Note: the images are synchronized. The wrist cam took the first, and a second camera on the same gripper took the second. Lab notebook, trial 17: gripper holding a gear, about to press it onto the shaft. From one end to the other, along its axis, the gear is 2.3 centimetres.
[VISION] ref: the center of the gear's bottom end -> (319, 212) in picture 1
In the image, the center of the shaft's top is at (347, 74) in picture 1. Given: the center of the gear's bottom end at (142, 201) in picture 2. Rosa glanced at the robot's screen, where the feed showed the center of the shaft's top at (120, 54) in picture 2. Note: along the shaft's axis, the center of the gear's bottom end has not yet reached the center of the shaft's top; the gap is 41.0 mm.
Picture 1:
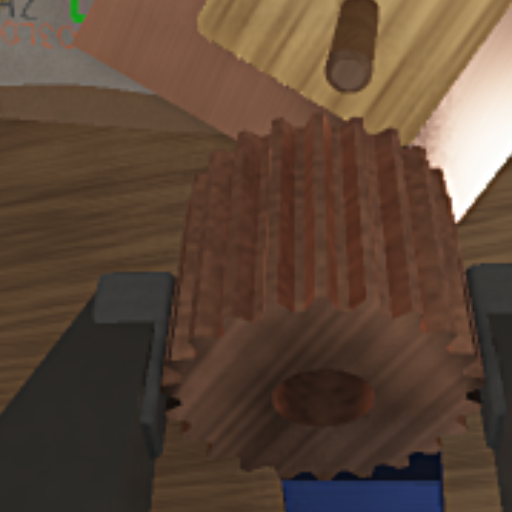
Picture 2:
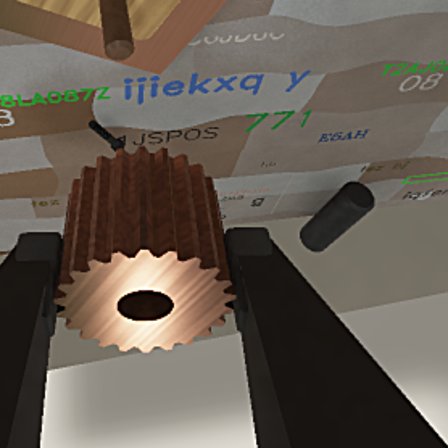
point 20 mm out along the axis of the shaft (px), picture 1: (337, 129)
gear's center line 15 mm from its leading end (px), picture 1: (321, 325)
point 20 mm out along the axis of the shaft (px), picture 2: (129, 118)
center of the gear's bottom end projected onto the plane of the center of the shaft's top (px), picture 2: (121, 52)
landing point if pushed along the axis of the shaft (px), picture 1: (345, 76)

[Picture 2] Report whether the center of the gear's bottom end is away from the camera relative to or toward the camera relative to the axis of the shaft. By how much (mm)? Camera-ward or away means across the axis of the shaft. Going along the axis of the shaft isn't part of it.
0.3 mm toward

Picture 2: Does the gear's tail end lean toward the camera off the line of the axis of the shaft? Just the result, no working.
yes

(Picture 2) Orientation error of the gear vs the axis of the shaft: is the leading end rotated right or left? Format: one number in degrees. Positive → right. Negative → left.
5

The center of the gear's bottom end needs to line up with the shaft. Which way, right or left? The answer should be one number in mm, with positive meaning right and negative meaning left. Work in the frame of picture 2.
-0.4

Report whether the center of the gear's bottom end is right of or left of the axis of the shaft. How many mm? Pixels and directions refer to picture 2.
0.4 mm right
